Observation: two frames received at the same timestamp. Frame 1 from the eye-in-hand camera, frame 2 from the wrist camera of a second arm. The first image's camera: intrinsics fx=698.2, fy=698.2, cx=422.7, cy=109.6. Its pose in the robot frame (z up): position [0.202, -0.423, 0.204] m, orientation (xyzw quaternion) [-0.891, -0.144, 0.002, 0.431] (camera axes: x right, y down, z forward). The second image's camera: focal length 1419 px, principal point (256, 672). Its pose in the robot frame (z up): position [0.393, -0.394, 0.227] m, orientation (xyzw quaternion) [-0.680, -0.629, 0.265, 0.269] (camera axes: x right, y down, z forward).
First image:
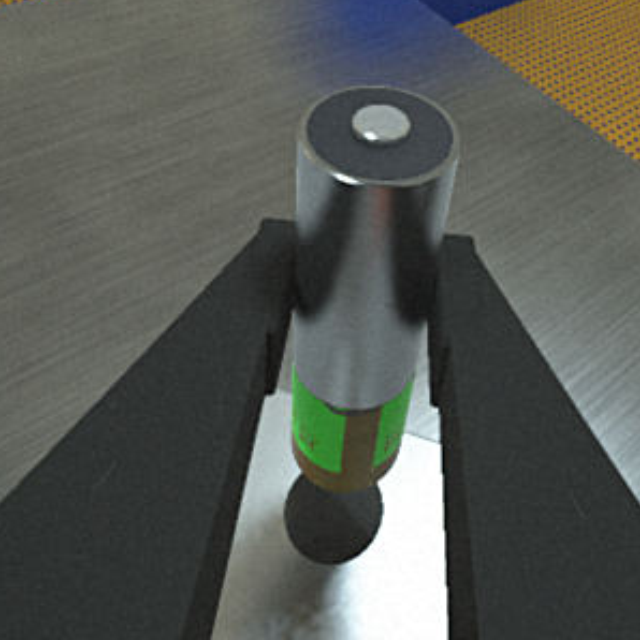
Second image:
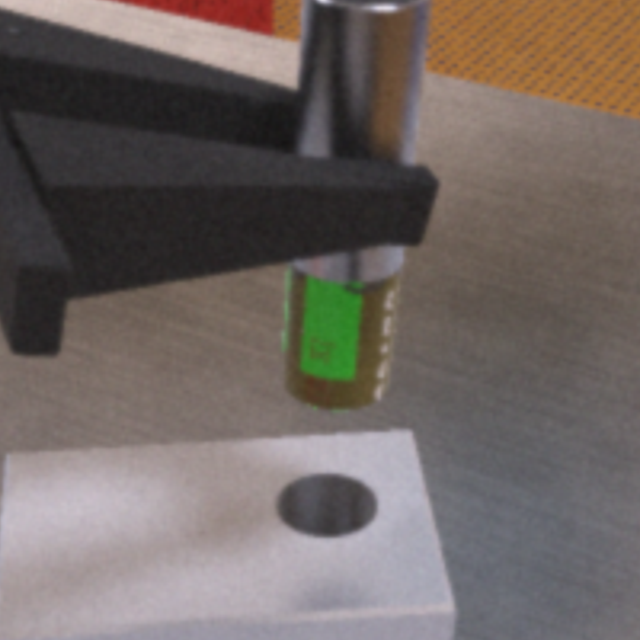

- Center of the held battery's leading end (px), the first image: (346, 437)
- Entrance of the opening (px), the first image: (334, 508)
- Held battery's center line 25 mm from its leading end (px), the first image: (356, 345)
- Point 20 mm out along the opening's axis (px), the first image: (339, 460)
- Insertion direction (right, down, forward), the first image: [-0.12, 0.77, 0.63]
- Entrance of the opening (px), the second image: (326, 504)
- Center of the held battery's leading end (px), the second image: (334, 381)
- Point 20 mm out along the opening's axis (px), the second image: (328, 415)
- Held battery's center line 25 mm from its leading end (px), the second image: (346, 247)
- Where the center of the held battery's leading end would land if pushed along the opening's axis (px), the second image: (332, 506)
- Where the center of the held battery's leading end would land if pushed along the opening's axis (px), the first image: (339, 505)

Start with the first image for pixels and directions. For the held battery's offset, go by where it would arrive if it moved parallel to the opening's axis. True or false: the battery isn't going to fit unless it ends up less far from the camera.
True

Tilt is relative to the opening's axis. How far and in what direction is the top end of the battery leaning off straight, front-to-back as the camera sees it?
3° away from the camera

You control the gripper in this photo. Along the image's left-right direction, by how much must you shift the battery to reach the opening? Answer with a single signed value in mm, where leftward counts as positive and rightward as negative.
+0.9 mm

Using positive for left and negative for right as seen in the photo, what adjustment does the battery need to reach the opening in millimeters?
+0.9 mm

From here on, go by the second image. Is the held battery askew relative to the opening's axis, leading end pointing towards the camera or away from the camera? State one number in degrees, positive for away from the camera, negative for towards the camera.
-1

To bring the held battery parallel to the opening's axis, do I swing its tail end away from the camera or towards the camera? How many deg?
1 deg towards
